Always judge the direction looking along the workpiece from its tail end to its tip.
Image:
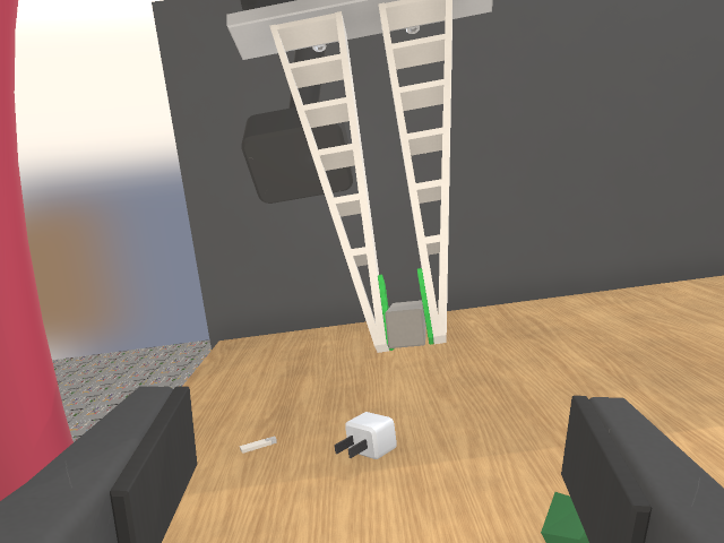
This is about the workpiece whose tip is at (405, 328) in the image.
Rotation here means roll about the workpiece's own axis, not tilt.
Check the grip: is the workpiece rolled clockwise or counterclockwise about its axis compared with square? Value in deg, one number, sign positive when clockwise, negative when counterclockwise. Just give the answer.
-3
